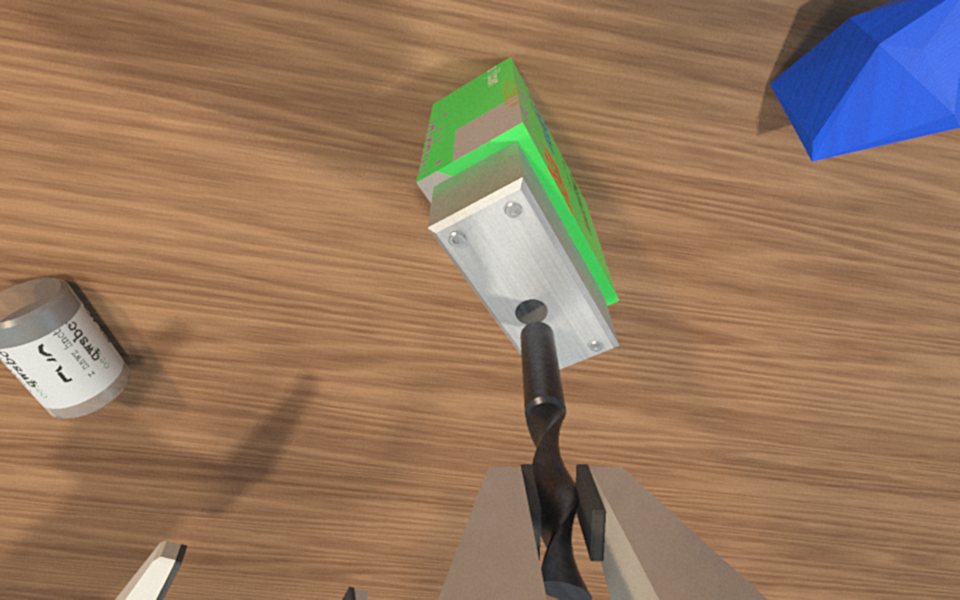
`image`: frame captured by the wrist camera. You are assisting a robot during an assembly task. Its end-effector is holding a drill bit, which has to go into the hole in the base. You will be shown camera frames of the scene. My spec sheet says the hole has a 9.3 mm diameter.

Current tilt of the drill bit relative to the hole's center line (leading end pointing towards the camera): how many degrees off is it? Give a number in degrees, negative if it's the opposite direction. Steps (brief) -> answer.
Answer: If it were straight, the drill bit would be seen about 41° from end-on
It's seen about 32° from end-on
Its back end leans 41 - 32 = 9° closer to the camera, so its leading end points farther from the camera
Answer: -9
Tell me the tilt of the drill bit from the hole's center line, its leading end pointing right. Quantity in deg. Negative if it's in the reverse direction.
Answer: +1
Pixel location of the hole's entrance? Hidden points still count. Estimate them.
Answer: (531, 312)
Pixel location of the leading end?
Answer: (536, 334)
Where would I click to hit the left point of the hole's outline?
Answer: (515, 314)
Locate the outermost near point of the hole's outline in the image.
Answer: (529, 299)
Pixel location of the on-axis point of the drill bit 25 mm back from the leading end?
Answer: (543, 392)
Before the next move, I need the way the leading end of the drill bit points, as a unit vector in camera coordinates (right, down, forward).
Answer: [0.03, -0.48, 0.88]
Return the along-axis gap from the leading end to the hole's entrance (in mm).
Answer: 9.1
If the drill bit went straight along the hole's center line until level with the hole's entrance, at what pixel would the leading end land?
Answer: (534, 313)
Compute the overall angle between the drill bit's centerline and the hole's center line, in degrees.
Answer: 9
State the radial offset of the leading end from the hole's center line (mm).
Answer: 0.9
